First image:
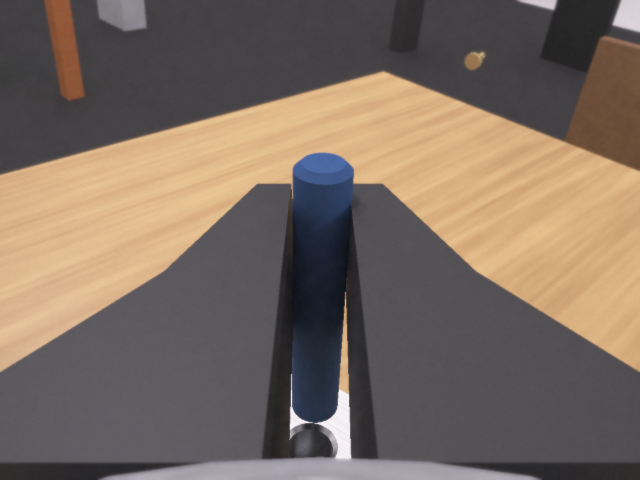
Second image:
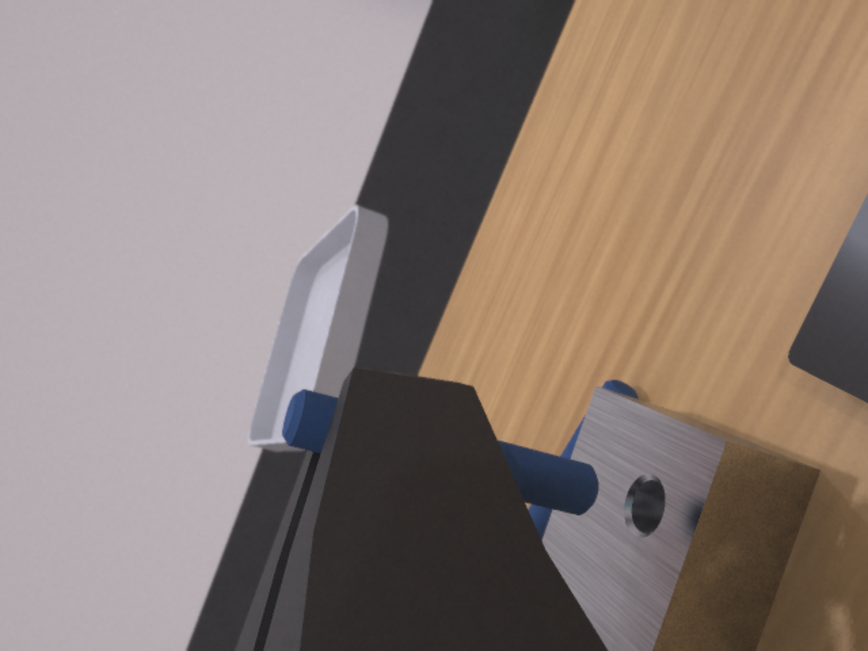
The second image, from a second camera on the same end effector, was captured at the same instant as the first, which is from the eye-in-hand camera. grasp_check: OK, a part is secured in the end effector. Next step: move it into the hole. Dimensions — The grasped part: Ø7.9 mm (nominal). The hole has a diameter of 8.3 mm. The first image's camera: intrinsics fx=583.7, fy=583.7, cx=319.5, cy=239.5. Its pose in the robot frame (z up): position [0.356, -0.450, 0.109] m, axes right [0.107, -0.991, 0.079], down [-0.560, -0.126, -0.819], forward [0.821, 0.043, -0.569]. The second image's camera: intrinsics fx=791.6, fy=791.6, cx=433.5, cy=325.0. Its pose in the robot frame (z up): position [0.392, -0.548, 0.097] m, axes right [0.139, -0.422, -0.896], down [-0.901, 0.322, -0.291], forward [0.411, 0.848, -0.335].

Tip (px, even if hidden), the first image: (314, 408)
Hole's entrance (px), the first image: (310, 445)
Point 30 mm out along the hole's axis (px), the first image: (324, 323)
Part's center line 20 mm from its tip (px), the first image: (317, 320)
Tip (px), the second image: (588, 490)
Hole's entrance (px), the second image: (644, 505)
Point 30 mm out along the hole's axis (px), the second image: (474, 460)
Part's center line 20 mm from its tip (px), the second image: (468, 460)
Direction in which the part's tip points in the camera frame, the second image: [0.92, 0.28, 0.29]
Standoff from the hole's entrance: 10.4 mm
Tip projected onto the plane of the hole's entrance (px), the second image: (643, 505)
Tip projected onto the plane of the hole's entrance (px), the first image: (310, 445)
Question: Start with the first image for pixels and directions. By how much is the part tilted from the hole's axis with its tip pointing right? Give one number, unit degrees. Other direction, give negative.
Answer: 3
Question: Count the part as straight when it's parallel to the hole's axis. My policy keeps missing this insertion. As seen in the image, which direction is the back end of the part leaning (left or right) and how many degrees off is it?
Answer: Left, 3 degrees
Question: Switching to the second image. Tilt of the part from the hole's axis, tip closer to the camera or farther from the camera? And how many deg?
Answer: 3° closer
